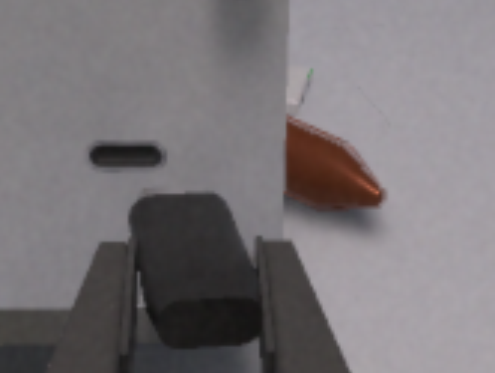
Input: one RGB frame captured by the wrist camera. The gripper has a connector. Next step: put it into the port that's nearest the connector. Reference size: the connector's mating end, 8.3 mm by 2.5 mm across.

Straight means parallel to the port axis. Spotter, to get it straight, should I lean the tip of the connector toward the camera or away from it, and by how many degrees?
Toward the camera, 8°
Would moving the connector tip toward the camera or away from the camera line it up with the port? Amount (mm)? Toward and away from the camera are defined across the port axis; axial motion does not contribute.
Toward, 1.8 mm
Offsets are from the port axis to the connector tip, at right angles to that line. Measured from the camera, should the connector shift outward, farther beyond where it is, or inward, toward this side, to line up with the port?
Inward
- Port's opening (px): (125, 156)
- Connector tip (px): (172, 195)
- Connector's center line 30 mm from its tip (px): (203, 299)
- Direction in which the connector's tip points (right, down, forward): [-0.14, -0.39, 0.91]
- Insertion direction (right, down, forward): [-0.03, -0.51, 0.86]
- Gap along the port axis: 6.2 mm
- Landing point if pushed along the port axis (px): (173, 172)
